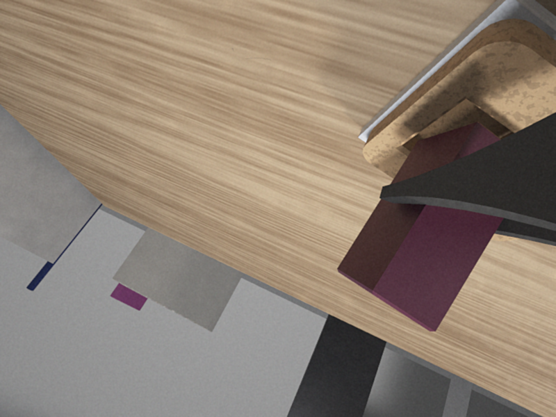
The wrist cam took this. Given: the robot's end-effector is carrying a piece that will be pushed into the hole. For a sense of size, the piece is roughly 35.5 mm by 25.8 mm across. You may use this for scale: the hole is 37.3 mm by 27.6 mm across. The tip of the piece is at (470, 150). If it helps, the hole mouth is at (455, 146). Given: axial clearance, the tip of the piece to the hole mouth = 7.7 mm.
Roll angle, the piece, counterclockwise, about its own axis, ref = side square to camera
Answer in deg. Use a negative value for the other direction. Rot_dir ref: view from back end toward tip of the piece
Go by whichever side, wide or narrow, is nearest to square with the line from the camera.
-29

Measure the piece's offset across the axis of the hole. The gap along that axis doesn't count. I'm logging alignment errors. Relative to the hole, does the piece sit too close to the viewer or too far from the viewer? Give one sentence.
It sits too close to the viewer.

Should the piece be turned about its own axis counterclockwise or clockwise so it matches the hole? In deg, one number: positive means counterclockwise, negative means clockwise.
1

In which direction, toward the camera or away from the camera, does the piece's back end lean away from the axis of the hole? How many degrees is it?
Away, 16°

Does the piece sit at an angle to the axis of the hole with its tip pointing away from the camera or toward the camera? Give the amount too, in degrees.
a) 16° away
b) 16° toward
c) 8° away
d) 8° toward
b

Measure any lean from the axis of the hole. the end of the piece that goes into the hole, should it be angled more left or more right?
left

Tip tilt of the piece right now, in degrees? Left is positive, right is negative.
-13°
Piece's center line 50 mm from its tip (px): (402, 260)
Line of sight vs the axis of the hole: 47°
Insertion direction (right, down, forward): [0.44, -0.81, 0.40]
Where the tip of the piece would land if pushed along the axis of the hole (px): (474, 135)
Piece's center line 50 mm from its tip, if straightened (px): (437, 263)
